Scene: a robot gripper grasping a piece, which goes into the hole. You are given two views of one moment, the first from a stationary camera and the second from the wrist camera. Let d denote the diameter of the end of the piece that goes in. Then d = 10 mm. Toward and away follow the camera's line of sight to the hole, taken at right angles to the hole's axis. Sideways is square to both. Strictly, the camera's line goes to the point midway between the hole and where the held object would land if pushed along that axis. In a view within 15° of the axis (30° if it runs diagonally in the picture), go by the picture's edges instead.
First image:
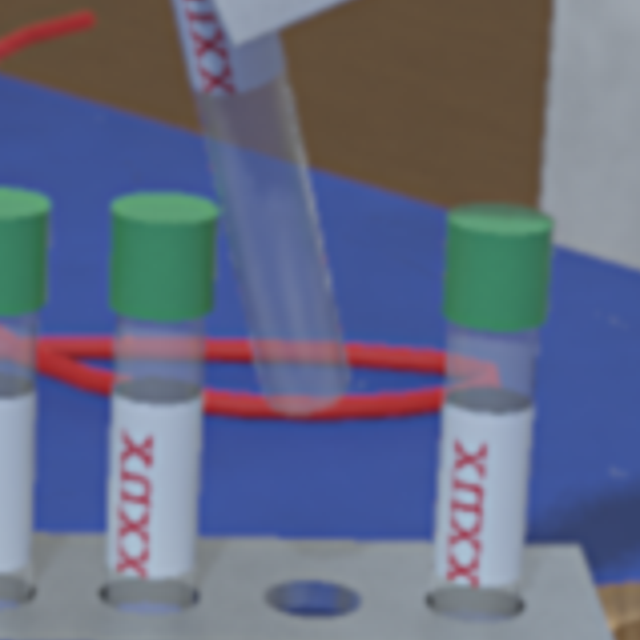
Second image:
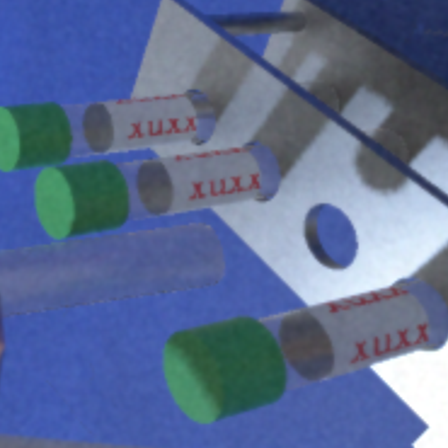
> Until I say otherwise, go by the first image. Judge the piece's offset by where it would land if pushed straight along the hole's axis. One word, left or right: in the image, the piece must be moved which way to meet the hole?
right
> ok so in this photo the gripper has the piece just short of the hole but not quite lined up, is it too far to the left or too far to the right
too far to the left
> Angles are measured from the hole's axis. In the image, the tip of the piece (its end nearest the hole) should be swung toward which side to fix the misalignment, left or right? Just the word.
left
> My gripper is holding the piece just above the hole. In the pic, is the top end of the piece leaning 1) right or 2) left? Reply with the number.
2
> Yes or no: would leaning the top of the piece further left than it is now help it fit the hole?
no
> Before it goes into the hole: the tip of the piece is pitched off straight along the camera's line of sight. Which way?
Away from the lens
